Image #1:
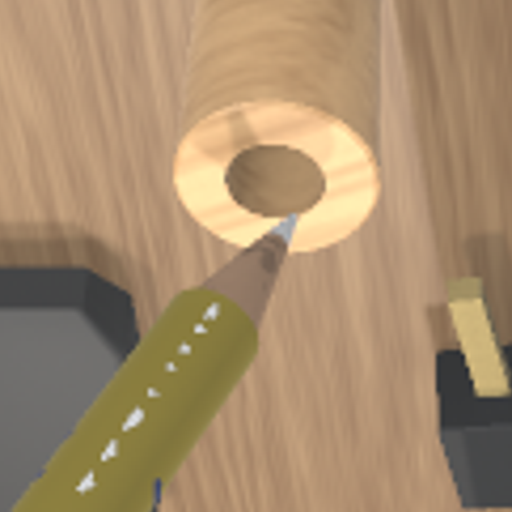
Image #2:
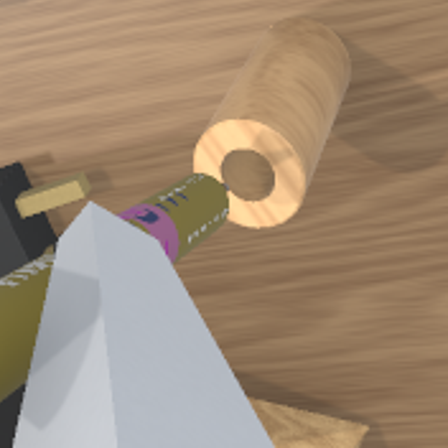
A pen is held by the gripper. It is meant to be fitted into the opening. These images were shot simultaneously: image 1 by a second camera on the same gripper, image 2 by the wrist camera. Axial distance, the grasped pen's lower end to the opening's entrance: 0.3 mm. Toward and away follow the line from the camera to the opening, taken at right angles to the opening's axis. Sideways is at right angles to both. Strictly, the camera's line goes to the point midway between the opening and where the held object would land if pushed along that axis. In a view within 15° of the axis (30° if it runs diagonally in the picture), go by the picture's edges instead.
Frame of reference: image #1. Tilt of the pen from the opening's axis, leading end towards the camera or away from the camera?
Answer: away
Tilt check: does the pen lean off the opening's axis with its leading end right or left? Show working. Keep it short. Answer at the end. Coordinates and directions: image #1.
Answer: Leading end at (293, 217)
30 mm back along its center line: (147, 419)
If it were straight, that would be at (278, 480)
The difference has a component of 134.2 px left
At about 13.23 px/mm, that's 134.2 / 13.23 = 10.1 mm
Its back end leans asin(10.1 / 30) = 20° that way, so its leading end points right
Final answer: right
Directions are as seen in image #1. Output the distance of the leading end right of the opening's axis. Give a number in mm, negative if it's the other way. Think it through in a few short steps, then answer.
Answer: Leading end at (293, 217), opening at (274, 181)
Gap along the axis ≈ 0.3 mm
Pushed straight in, it lands at (294, 215)
Its miss has a component of 21.3 px right
Scale that way ≈ 11.7 px/mm
Offset = 21.3 / 11.7 = 1.8 mm
Final answer: 1.8
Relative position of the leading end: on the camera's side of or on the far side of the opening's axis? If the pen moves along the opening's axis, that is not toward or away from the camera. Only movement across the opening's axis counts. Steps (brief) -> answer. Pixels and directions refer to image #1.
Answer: Image #1: leading end at (293, 217), opening at (274, 181)
Image #2: leading end at (226, 186), opening at (247, 175)
Let g be the gap along the axis, d the offset away from image #1's camera, and s the offset to the right in image #1
s ≈ 1.8 mm
In image #1 it looks 3.0 mm out along the axis: 0.66 g + 0.75 d - 0.01 s = 3.0
In image #2 it looks -2.1 mm across the axis (right is positive): -0.84 d + 0.55 s = -2.1
Solving: g = 0.4 mm, d = 3.7 mm
Final answer: far side
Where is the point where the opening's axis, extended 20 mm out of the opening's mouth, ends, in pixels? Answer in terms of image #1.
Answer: (263, 346)
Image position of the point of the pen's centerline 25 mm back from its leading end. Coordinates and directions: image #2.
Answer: (189, 211)
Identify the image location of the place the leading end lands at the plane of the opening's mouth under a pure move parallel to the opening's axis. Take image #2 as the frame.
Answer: (226, 185)
